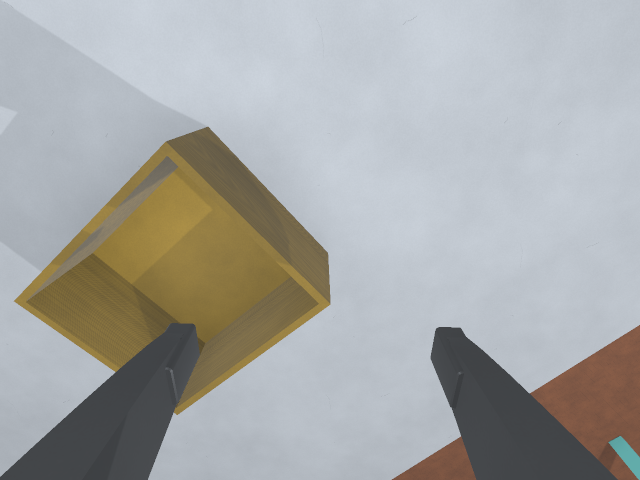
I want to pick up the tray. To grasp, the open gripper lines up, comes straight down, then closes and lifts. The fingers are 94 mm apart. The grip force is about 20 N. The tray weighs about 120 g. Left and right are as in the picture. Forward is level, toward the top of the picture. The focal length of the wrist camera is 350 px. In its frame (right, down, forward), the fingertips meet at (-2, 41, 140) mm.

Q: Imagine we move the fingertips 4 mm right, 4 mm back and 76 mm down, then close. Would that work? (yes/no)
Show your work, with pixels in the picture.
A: Open fingertips: (245, 262) and (400, 265)
Their height above the table: 14 mm
Way in: clear.
The fingers overlap it by 44 mm from their tips.
Width at the pads: 16 mm
Once gripped, the pads press on it about 20° from head-on.
Weight: about 120 g
Center of mass: (196, 268), 71 mm horizontally from the middle of where it's gripped
The pads can hold that.
Answer: yes

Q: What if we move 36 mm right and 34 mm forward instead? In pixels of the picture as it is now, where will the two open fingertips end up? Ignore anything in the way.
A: (284, 263) and (543, 267)

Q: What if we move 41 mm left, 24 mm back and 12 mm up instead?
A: (93, 409) and (330, 412)

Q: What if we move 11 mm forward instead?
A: (194, 316) and (437, 319)
